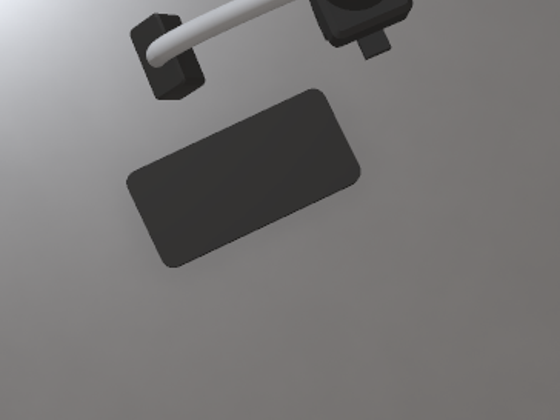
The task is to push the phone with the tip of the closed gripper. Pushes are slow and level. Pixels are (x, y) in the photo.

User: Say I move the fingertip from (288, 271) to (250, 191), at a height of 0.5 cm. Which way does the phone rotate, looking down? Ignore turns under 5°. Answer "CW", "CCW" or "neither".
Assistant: neither
